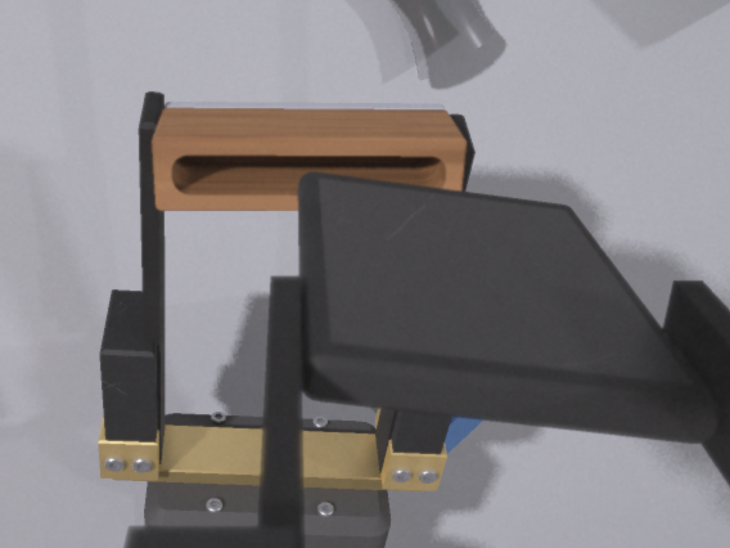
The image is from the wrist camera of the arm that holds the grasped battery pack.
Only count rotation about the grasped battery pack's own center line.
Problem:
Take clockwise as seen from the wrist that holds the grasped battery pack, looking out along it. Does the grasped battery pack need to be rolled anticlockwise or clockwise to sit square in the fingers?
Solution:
anticlockwise
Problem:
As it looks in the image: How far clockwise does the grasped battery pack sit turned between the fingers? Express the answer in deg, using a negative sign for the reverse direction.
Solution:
+7
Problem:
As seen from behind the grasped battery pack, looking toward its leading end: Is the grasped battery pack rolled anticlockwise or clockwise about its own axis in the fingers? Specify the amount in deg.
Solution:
clockwise, 7°
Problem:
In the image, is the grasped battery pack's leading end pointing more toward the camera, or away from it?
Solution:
away
